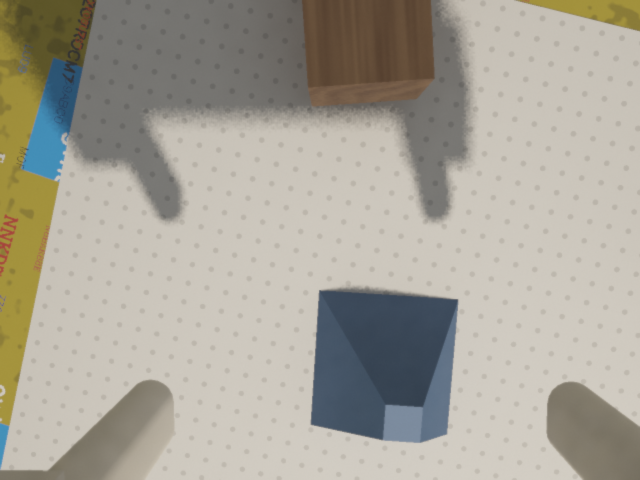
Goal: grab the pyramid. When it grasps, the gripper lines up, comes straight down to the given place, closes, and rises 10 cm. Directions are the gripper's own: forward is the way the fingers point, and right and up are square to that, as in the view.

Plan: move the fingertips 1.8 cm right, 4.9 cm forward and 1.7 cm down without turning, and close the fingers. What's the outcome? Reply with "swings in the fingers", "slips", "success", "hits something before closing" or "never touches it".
success

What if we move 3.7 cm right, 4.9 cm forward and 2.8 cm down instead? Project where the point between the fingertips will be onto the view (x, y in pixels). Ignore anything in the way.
(466, 438)

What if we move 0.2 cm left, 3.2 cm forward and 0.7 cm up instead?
(346, 345)

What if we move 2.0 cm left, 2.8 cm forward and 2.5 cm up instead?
(282, 287)
